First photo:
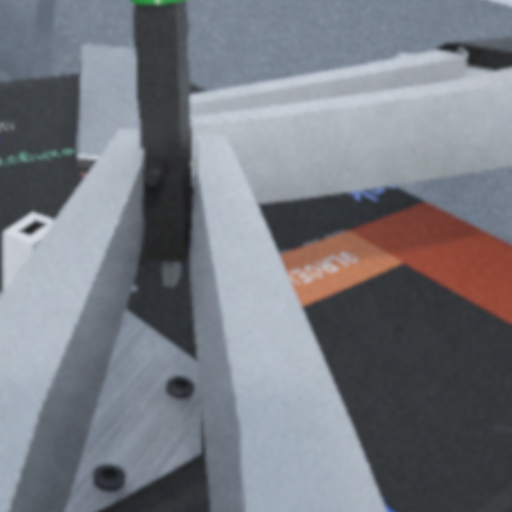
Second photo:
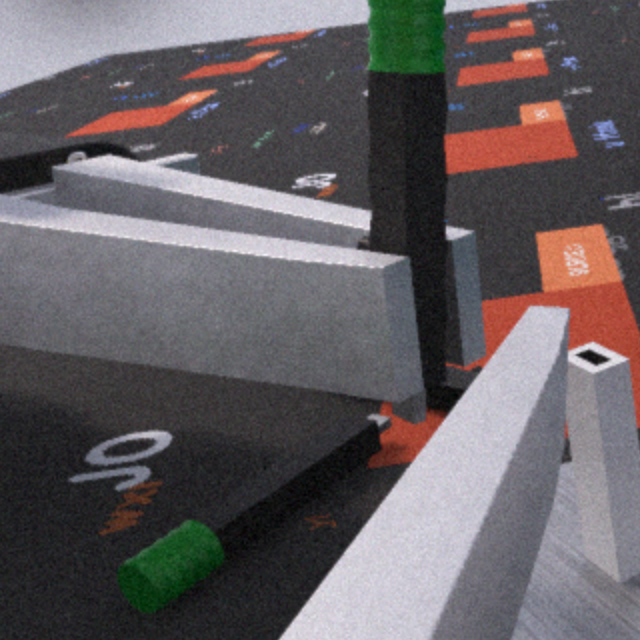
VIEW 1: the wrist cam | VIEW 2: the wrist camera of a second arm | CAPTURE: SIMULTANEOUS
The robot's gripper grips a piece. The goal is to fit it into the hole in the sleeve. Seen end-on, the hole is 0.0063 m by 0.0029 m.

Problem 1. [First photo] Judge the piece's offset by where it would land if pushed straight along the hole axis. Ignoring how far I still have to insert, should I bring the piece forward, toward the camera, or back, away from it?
I should bring it back.

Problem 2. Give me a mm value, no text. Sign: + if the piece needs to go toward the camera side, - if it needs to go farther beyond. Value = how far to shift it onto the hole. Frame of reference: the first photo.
-16

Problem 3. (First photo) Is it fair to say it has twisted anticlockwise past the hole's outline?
Yes

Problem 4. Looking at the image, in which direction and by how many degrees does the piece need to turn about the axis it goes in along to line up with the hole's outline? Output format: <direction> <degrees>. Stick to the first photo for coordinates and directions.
clockwise 11.9

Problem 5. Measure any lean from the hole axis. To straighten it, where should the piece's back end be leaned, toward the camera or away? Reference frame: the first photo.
It should be leaned toward the camera.

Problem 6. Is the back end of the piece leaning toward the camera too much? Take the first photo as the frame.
No

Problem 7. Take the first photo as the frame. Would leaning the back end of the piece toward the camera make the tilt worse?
No

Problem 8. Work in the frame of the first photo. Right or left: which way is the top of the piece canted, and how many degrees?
Left, 8.1 degrees

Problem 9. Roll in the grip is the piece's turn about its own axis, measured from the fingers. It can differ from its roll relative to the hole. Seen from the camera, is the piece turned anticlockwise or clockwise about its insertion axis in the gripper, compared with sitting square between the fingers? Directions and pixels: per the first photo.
Clockwise

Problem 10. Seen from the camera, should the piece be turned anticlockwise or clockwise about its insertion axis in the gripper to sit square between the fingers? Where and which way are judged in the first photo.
Anticlockwise

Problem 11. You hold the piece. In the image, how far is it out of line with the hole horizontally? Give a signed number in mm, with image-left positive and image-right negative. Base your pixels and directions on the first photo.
-27 mm

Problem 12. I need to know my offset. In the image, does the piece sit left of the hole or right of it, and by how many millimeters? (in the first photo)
Right of it, 27 mm

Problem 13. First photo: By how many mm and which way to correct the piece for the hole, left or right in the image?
27 mm left
